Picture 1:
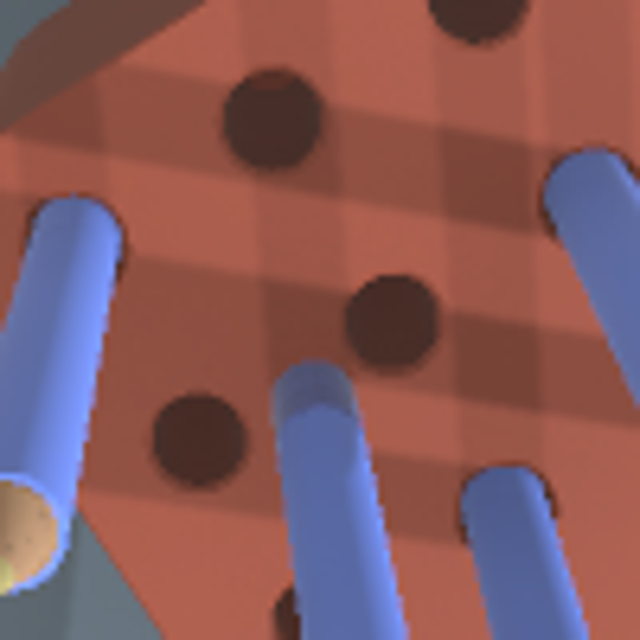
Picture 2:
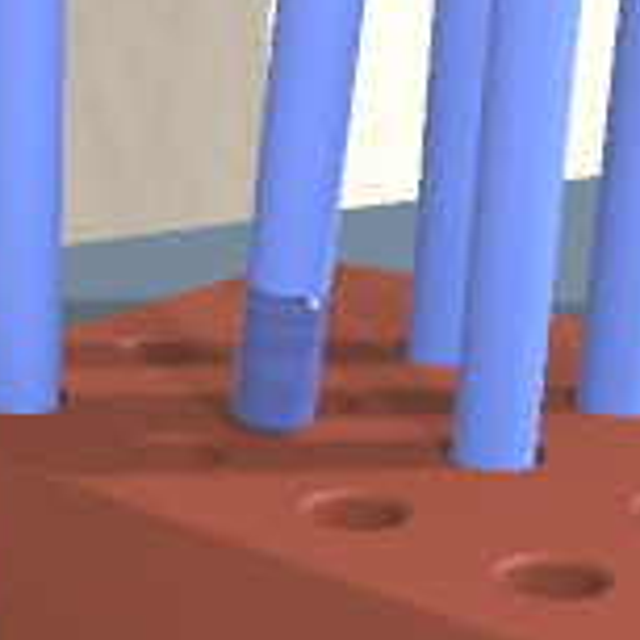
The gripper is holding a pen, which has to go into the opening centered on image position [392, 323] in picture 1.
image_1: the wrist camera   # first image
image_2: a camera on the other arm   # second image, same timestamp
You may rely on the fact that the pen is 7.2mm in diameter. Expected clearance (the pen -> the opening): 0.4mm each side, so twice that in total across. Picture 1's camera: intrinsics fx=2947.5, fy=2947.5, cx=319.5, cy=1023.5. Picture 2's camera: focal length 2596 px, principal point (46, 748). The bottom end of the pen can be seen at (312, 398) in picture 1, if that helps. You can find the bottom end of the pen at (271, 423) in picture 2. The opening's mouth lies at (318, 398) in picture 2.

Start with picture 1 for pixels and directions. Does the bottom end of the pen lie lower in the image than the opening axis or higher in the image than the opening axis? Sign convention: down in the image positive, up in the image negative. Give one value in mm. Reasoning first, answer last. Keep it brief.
Leading end at (312, 398), opening at (392, 323)
Gap along the axis ≈ 0.4 mm
Pushed straight in, it lands at (312, 397)
Its miss has a component of 73.4 px down in the image
Scale that way ≈ 11.78 px/mm
Offset = 73.4 / 11.78 = 6.2 mm
So: 6.2

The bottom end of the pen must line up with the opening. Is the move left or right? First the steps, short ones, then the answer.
Leading end at (312, 398), opening at (392, 323)
Gap along the axis ≈ 0.4 mm
Pushed straight in, it lands at (312, 397)
Its miss has a component of 79.5 px left
Scale that way ≈ 11.84 px/mm
Offset = 79.5 / 11.84 = 6.7 mm
So: Right

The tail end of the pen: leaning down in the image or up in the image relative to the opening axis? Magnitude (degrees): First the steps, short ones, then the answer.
Leading end at (312, 398)
30 mm back along its center line: (335, 527)
If it were straight, that would be at (321, 501)
The difference has a component of 26.7 px down in the image
At about 12.8 px/mm, that's 26.7 / 12.8 = 2.1 mm
Its tail end leans asin(2.1 / 30) = 4° that way, so its leading end points up in the image
So: Down, 4°

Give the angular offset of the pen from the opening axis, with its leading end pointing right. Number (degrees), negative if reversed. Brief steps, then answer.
Leading end at (312, 398)
30 mm back along its center line: (335, 527)
If it were straight, that would be at (321, 501)
The difference has a component of 14.0 px right
At about 13.18 px/mm, that's 14.0 / 13.18 = 1.1 mm
Its tail end leans asin(1.1 / 30) = 2° that way, so its leading end points left
So: -2

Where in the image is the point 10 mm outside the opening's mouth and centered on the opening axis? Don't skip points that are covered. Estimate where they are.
(398, 352)

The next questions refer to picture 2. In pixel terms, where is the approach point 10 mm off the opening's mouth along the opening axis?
(324, 291)

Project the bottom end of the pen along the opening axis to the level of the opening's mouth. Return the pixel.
(271, 426)
